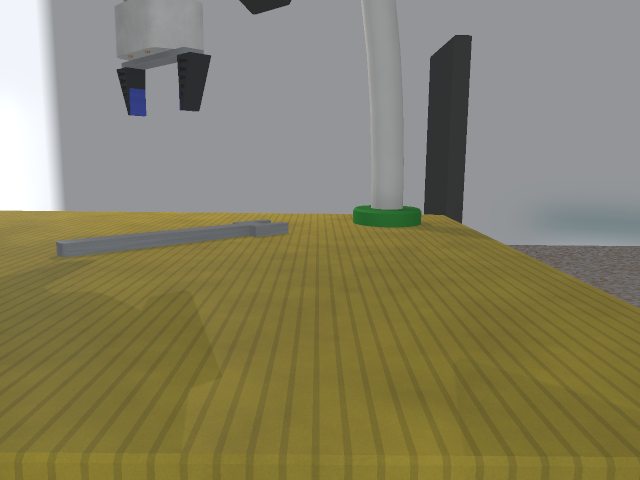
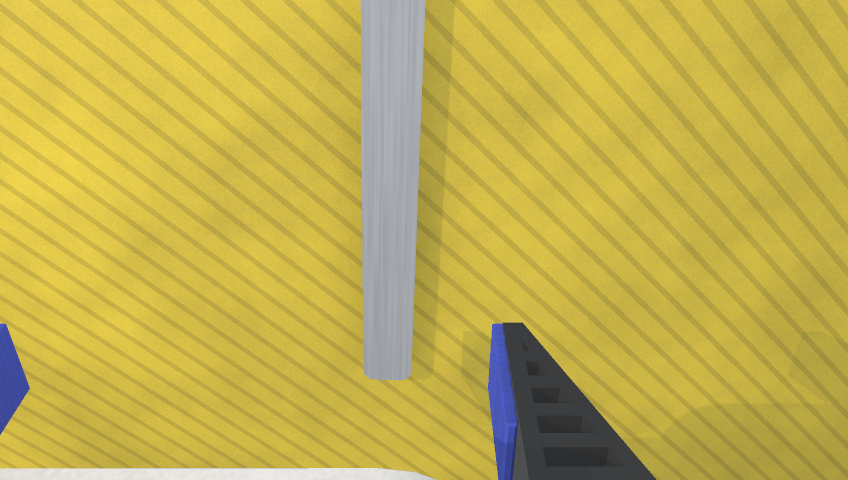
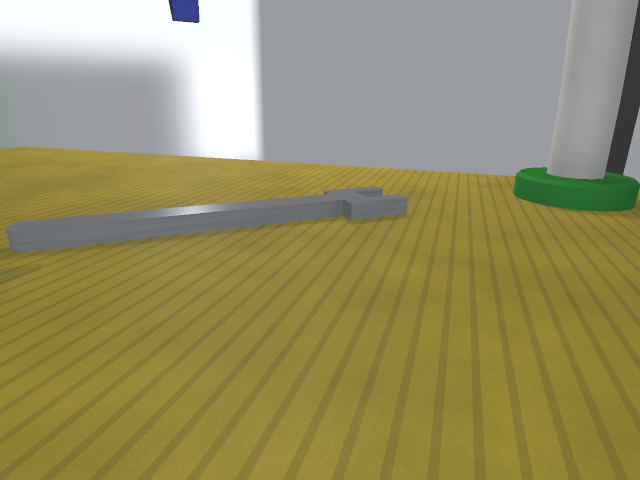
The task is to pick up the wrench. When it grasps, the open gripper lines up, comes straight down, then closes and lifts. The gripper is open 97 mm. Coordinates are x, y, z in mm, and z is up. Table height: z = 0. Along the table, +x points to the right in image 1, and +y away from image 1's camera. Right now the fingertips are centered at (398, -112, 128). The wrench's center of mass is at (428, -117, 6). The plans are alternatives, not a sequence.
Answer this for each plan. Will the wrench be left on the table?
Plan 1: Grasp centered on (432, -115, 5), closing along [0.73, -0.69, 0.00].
No
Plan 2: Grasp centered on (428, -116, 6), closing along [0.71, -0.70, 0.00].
No
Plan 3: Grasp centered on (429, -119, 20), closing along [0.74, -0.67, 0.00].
Yes
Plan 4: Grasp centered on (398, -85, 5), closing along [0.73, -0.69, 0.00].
Yes
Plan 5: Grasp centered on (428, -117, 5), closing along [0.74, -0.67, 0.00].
No
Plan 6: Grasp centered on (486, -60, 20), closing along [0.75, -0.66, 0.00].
Yes
